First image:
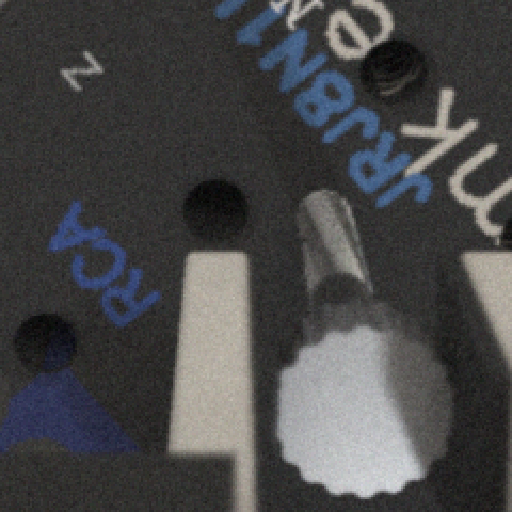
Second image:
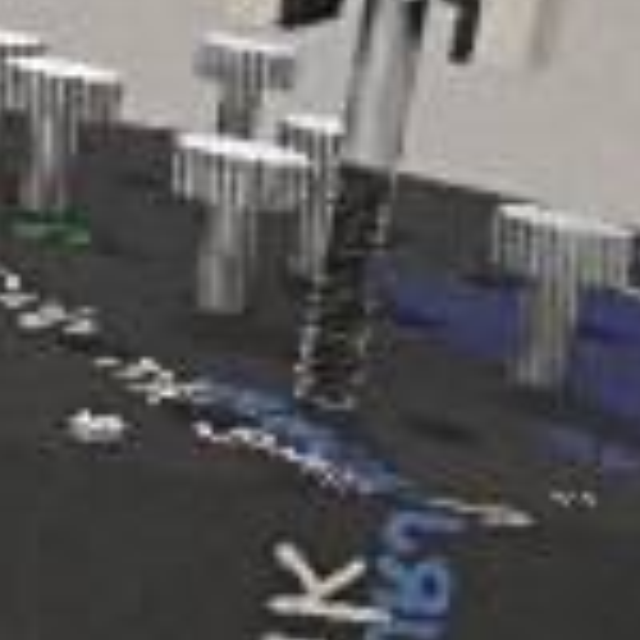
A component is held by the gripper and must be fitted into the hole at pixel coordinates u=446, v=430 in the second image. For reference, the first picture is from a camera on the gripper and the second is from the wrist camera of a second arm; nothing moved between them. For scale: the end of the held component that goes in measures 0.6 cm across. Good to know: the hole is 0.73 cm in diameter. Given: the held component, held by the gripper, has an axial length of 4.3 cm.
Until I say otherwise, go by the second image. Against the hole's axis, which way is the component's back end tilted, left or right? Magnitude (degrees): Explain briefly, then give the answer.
Tip at (324, 401)
30 mm back along its center line: (382, 81)
If it were straight, that would be at (383, 81)
The difference has a component of 1.3 px left
At about 11.02 px/mm, that's 1.3 / 11.02 = 0.1 mm
Its back end leans asin(0.1 / 30) = 0° that way
=> 0°
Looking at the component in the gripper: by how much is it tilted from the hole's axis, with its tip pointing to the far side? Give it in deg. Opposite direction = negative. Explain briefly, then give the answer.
If it were straight, the component would be seen about 78° from end-on
It's seen about 79° from end-on
Its back end leans 79 - 78 = 1° to the far side, so its tip points to the near side
=> -1
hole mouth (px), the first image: (215, 214)
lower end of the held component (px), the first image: (323, 215)
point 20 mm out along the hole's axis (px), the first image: (212, 286)
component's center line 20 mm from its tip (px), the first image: (339, 290)
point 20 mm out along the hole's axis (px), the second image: (488, 218)
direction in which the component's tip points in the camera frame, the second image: [-0.16, 0.95, 0.28]
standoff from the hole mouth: 0.2 mm
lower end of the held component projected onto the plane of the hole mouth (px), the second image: (323, 403)
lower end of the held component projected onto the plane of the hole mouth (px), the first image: (323, 214)
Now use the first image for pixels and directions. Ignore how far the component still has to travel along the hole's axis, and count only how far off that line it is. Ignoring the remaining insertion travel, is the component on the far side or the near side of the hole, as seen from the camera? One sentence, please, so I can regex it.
It is on the far side.
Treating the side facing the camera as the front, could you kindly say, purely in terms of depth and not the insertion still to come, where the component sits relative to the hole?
Behind it
